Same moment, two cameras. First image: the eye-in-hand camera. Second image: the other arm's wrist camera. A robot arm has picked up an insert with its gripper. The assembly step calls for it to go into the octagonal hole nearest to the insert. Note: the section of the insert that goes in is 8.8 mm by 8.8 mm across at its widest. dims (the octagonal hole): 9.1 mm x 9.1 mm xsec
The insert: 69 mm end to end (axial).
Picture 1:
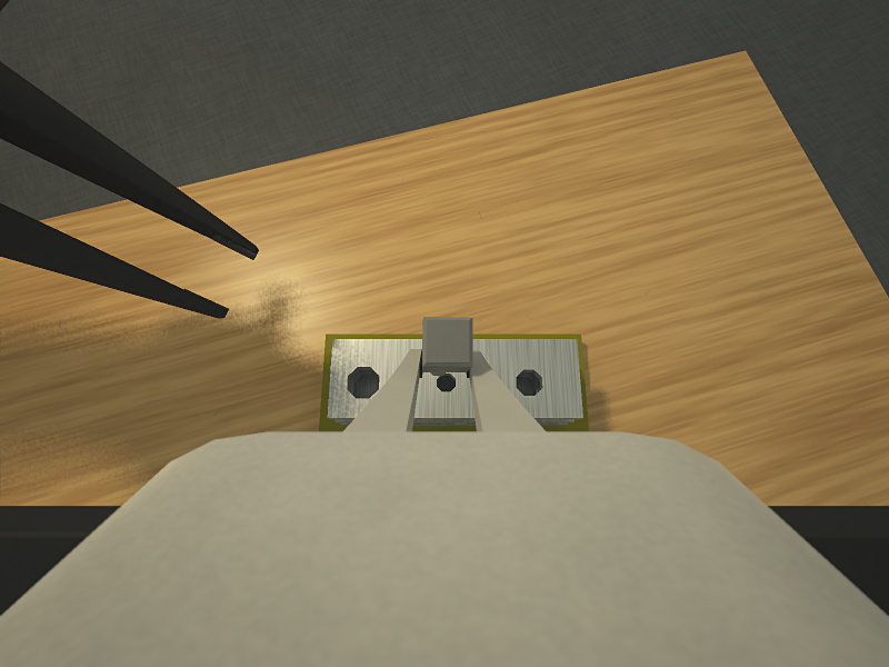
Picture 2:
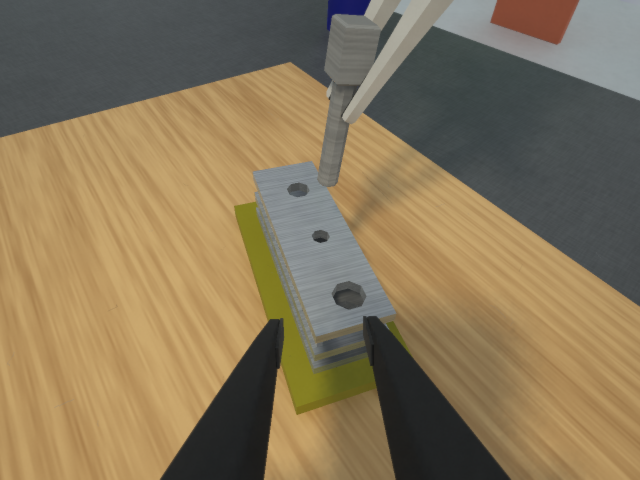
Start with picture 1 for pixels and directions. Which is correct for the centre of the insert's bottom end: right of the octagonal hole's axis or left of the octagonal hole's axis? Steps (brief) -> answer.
Tip at (437, 365), octagonal hole at (446, 382)
Gap along the axis ≈ 39.6 mm
Pushed straight in, it lands at (439, 383)
Its miss has a component of 7.2 px left
Scale that way ≈ 2.07 px/mm
Offset = 7.2 / 2.07 = 3.5 mm
Answer: left
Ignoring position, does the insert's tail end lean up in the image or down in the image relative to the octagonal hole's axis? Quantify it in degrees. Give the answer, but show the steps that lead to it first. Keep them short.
Tip at (437, 365)
50 mm back along its center line: (444, 349)
If it were straight, that would be at (435, 329)
The difference has a component of 19.8 px down in the image
At about 3.15 px/mm, that's 19.8 / 3.15 = 6.3 mm
Its tail end leans asin(6.3 / 50) = 7° that way, so its tip points up in the image
Answer: 7° down
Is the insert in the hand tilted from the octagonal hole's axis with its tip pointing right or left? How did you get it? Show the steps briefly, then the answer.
Tip at (437, 365)
50 mm back along its center line: (444, 349)
If it were straight, that would be at (435, 329)
The difference has a component of 8.6 px right
At about 3.27 px/mm, that's 8.6 / 3.27 = 2.6 mm
Its tail end leans asin(2.6 / 50) = 3° that way, so its tip points left
Answer: left
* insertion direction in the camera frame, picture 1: [0.00, 0.28, 0.96]
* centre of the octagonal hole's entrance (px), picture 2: (320, 236)
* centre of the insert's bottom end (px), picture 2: (327, 182)
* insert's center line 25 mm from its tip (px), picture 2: (336, 132)
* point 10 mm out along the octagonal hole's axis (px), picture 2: (321, 222)
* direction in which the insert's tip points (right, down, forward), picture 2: [-0.14, 0.74, 0.66]
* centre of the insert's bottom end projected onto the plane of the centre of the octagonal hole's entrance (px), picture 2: (323, 240)
